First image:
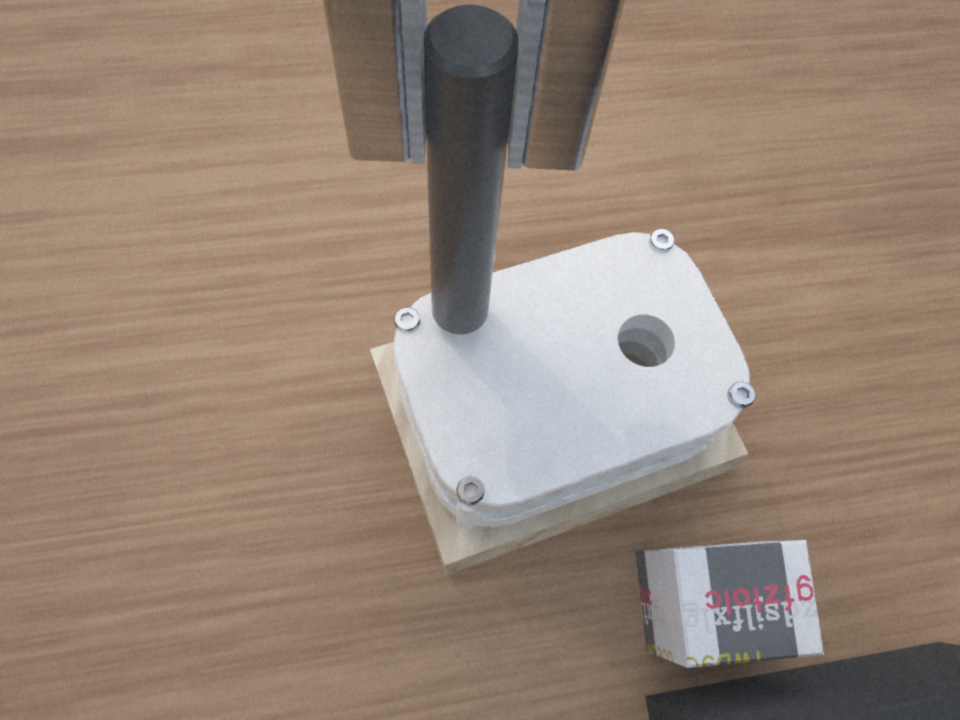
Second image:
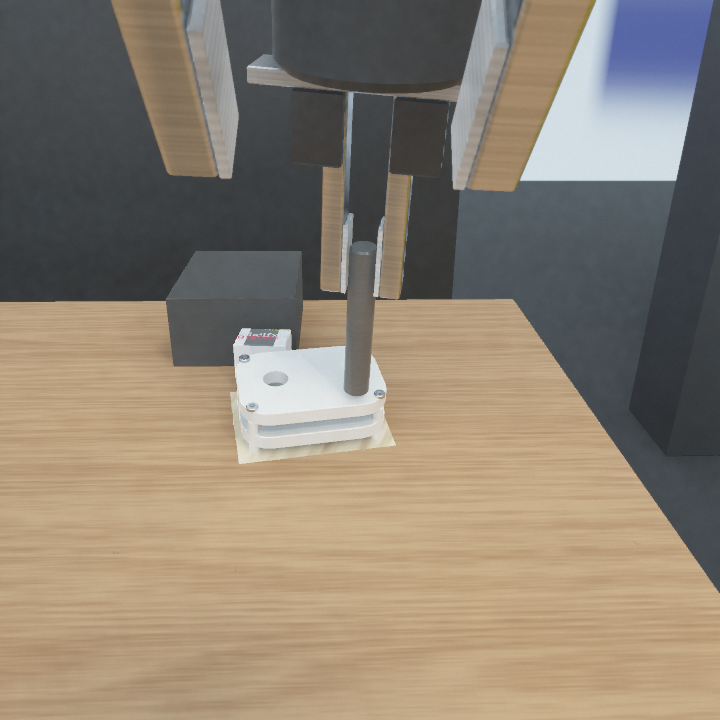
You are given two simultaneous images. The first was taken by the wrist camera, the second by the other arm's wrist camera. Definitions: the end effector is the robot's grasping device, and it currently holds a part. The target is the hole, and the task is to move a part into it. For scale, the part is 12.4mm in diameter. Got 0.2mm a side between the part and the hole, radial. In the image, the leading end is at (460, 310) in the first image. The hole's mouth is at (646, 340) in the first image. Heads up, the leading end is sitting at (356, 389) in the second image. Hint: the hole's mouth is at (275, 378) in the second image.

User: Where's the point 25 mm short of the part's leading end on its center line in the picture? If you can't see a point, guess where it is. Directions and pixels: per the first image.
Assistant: (462, 249)

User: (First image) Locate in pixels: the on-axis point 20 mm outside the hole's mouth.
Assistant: (670, 298)

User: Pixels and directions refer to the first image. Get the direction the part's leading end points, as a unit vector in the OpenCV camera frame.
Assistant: [-0.04, 0.39, 0.92]

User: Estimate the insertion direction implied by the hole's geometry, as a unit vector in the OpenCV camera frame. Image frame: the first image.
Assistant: [-0.04, 0.38, 0.93]

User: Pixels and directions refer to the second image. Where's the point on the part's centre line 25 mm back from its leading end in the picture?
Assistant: (358, 347)

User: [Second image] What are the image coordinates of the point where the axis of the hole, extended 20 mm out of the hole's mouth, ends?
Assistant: (274, 345)

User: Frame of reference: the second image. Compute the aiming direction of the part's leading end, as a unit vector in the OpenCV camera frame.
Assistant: [-0.04, 0.81, 0.59]

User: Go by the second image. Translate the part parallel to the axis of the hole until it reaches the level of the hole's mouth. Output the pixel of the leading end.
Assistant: (355, 394)

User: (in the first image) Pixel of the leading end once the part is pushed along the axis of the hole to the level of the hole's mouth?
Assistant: (459, 316)

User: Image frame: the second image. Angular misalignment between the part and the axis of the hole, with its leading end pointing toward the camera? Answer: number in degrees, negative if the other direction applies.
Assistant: -1

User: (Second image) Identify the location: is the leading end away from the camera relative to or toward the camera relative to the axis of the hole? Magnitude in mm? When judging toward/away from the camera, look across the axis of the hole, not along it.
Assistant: 12.0 mm toward

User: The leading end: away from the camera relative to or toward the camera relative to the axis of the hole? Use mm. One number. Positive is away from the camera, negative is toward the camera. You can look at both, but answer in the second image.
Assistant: -12.0
